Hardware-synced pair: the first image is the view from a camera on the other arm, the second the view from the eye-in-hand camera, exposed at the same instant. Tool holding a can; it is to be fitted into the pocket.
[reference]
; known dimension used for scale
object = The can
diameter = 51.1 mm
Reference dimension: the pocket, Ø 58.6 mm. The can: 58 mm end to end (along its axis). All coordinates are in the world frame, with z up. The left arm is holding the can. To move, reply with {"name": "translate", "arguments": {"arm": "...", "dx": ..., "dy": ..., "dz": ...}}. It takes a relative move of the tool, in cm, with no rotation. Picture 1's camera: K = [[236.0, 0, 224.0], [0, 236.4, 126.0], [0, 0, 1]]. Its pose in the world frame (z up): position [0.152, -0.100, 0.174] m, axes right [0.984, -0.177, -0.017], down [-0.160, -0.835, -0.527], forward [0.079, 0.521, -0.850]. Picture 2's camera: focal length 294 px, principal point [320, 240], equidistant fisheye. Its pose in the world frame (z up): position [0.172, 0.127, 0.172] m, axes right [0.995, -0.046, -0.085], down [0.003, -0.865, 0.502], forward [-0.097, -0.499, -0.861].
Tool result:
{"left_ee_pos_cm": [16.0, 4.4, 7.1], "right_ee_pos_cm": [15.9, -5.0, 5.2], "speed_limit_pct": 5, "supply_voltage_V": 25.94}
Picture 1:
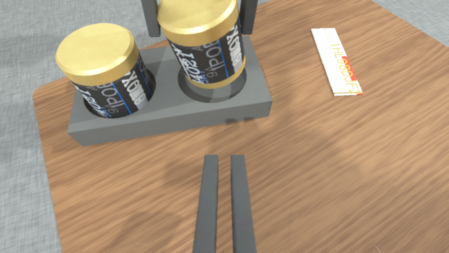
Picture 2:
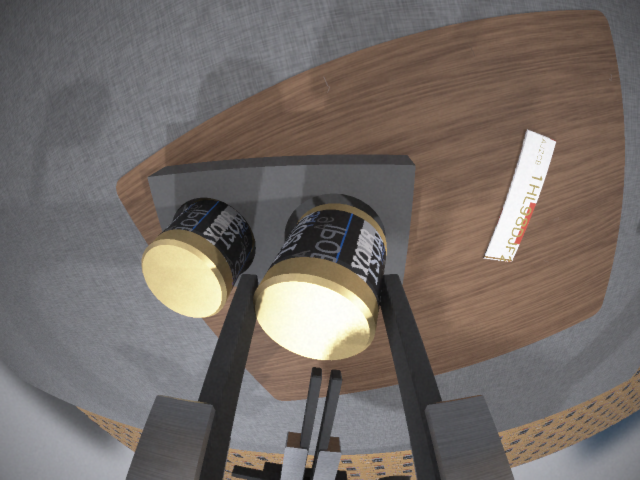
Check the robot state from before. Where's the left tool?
[16.0, 4.4, 7.1]
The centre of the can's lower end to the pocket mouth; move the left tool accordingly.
{"name": "translate", "arguments": {"arm": "left", "dx": -0.3, "dy": -0.3, "dz": -0.9}}
